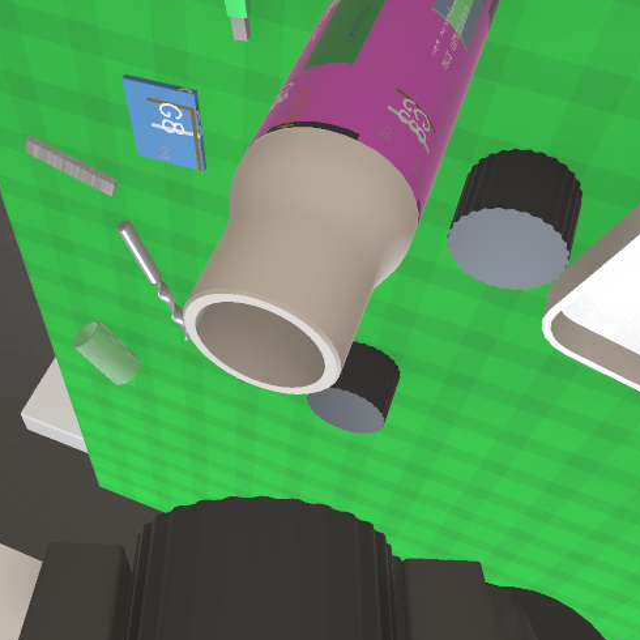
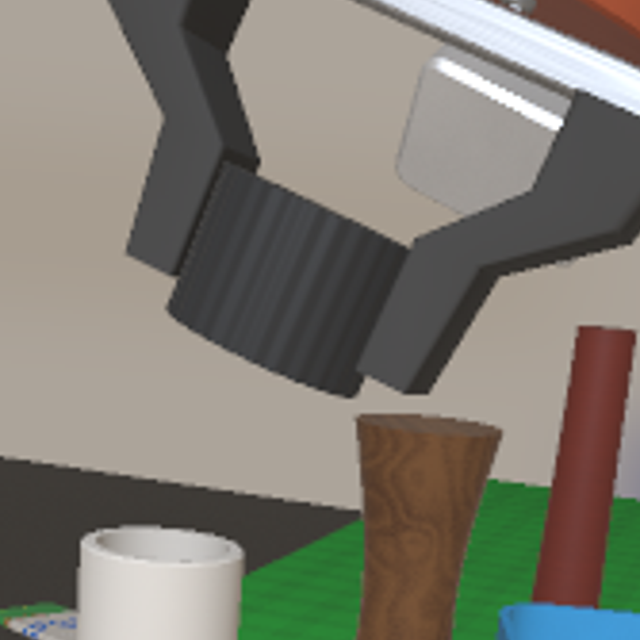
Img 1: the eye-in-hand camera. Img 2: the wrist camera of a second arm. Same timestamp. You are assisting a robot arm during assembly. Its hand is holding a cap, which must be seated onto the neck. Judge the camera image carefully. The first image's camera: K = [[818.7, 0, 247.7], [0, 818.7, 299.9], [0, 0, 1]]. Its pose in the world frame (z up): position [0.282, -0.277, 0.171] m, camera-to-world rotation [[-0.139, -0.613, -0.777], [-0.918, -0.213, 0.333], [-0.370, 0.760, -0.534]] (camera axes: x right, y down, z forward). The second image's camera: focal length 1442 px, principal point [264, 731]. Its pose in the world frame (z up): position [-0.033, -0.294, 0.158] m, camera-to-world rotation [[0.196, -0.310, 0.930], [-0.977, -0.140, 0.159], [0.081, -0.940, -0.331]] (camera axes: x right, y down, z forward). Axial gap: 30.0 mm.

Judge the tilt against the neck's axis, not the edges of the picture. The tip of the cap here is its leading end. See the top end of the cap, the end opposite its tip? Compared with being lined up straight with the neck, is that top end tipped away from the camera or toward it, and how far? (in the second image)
Toward the camera, 3 degrees.

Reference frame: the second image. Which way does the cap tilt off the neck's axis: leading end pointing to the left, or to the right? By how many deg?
Left, 19 degrees
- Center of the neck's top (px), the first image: [258, 346]
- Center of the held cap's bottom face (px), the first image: [263, 552]
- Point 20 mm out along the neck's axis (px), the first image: [205, 462]
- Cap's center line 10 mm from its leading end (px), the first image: [260, 637]
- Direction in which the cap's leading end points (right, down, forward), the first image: [0.05, -0.77, 0.63]
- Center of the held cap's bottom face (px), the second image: [262, 352]
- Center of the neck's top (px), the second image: [162, 544]
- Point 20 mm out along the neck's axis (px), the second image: [170, 413]
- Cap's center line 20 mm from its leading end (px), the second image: [318, 222]
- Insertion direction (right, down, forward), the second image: [-0.08, 0.94, 0.33]
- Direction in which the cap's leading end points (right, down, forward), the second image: [-0.41, 0.85, 0.34]
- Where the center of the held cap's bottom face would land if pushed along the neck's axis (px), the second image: [246, 550]
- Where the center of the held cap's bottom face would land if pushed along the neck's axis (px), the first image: [339, 357]
